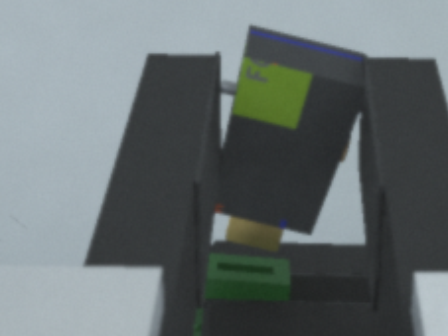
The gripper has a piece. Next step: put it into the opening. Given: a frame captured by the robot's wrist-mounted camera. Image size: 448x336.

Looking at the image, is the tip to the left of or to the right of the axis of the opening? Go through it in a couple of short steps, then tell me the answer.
Tip at (251, 242), opening at (245, 268)
Gap along the axis ≈ 4.5 mm
Pushed straight in, it lands at (248, 265)
Its miss has a component of 3.4 px right
Scale that way ≈ 5.56 px/mm
Offset = 3.4 / 5.56 = 0.6 mm
Final answer: right

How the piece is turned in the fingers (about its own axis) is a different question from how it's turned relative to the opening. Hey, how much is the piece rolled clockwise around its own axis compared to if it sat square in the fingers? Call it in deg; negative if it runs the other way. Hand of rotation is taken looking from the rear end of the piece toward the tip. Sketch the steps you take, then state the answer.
Across its tip, its midline runs from (226, 236) to (276, 248)
Square in the fingers, that would run from (226, 236) to (276, 247)
So it's rolled about 1° clockwise
Final answer: 1

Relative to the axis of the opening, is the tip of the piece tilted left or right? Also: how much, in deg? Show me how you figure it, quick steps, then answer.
Tip at (251, 242)
30 mm back along its center line: (294, 99)
If it were straight, that would be at (268, 84)
The difference has a component of 26.7 px right
At about 5.85 px/mm, that's 26.7 / 5.85 = 4.6 mm
Its rear end leans asin(4.6 / 30) = 9° that way, so its tip points left
Final answer: left, 9°

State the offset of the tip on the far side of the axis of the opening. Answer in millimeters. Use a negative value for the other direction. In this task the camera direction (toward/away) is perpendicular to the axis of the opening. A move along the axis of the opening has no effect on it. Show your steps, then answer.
Tip at (251, 242), opening at (245, 268)
Gap along the axis ≈ 4.5 mm
Pushed straight in, it lands at (248, 265)
Its miss has a component of 3.6 px to the far side
Scale that way ≈ 2.87 px/mm
Offset = 3.6 / 2.87 = 1.3 mm
Final answer: 1.3

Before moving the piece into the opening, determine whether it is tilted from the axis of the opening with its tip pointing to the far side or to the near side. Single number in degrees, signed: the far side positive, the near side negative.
8

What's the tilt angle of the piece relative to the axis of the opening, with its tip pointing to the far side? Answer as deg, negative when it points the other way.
8
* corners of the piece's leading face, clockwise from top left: (226, 232), (276, 244), (275, 251), (225, 239)
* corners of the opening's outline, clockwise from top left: (217, 262), (272, 266), (273, 274), (216, 269)
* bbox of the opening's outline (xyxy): [216, 262, 273, 274]
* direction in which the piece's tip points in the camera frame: [-0.26, 0.90, 0.35]
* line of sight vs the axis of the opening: 60°
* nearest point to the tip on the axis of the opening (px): (247, 245)
